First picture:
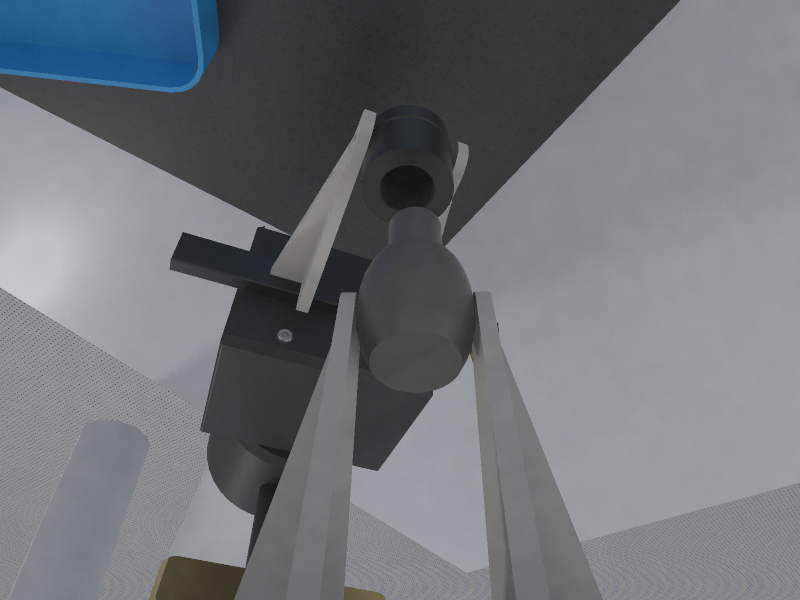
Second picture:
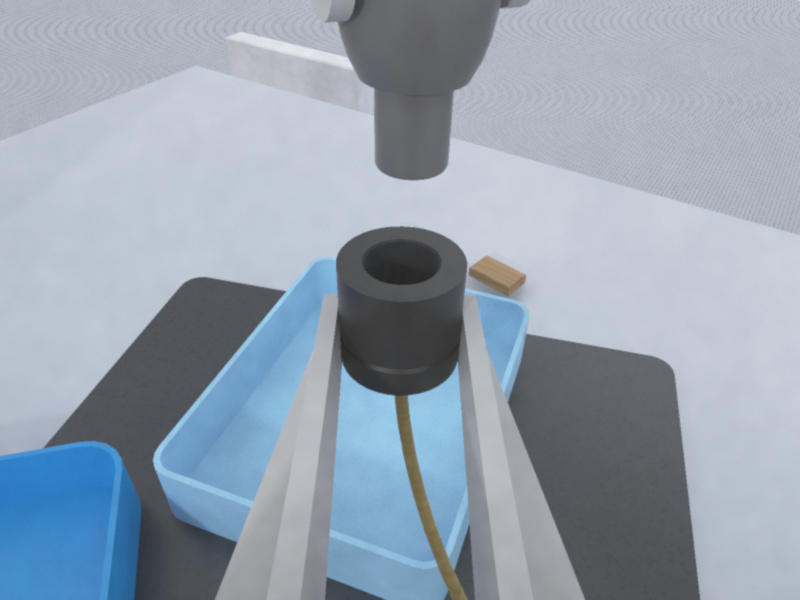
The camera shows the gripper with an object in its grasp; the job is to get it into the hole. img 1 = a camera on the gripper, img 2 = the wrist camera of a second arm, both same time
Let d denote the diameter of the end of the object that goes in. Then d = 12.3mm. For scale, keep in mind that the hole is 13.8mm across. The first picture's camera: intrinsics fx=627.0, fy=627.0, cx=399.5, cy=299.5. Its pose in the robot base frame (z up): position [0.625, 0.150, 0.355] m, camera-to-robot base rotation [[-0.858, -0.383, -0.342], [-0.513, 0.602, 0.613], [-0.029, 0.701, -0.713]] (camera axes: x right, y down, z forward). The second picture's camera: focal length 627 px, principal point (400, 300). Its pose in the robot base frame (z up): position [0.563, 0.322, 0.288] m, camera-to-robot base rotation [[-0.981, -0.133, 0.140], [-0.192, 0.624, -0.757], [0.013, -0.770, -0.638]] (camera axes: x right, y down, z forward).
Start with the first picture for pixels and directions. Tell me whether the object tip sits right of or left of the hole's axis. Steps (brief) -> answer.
Tip at (415, 227), hole at (407, 189)
Gap along the axis ≈ 18.2 mm
Pushed straight in, it lands at (415, 184)
Its miss has a component of 7.6 px right
Scale that way ≈ 3.9 px/mm
Offset = 7.6 / 3.9 = 1.9 mm
Answer: Right
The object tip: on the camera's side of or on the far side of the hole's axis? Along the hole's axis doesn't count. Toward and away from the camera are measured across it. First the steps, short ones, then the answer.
The first picture: tip at (415, 227), hole at (407, 189)
The second picture: tip at (411, 163), hole at (401, 260)
Let g be the gap along the axis, d the offset away from the first picture's camera, and s the offset to the right in the first picture
s ≈ 2.0 mm
In the first picture it looks 8.7 mm out along the axis: 0.55 g + 0.83 d - 0.01 s = 8.7
In the second picture it looks 16.2 mm out along the axis: 0.82 g - 0.53 d + 0.2 s = 16.2
Solving: g = 18.2 mm, d = -1.6 mm
Answer: Camera's side
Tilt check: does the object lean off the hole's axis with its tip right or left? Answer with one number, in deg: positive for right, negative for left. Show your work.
Tip at (415, 227)
30 mm back along its center line: (415, 317)
If it were straight, that would be at (414, 318)
The difference has a component of 0.8 px right
At about 5.01 px/mm, that's 0.8 / 5.01 = 0.2 mm
Its tail end leans asin(0.2 / 30) = 0° that way
Answer: 0
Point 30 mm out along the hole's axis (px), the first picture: (406, 265)
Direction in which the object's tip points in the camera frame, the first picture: [0.01, -0.69, 0.73]
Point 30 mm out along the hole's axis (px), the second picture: (405, 99)
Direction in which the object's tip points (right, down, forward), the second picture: [-0.02, 0.78, 0.62]
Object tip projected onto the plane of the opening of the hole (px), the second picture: (408, 254)
